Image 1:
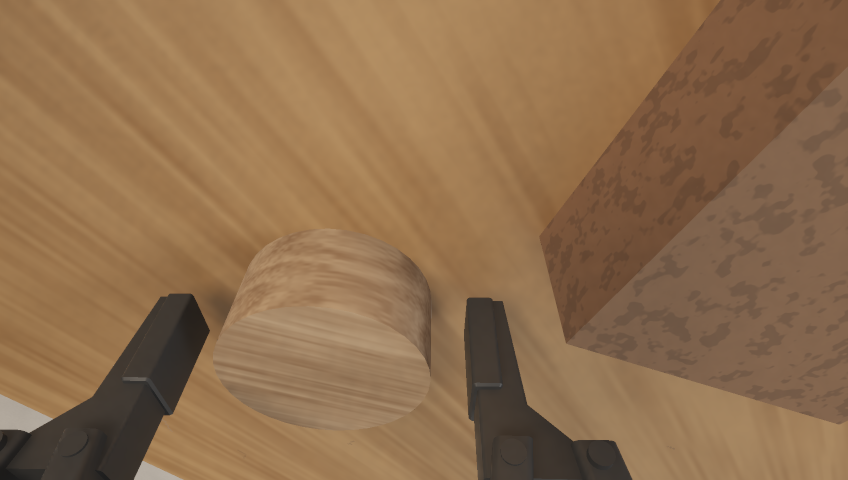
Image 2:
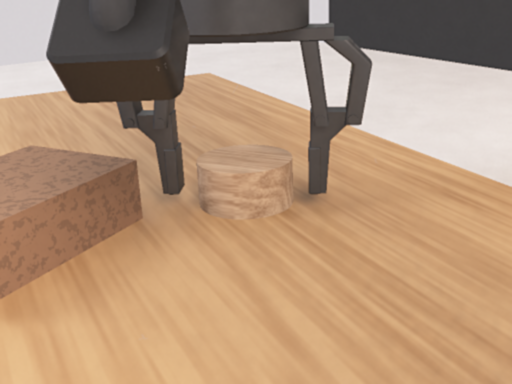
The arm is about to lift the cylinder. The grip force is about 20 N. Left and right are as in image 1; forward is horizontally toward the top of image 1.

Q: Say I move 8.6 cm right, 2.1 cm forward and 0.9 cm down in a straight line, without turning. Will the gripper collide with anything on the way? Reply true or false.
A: true
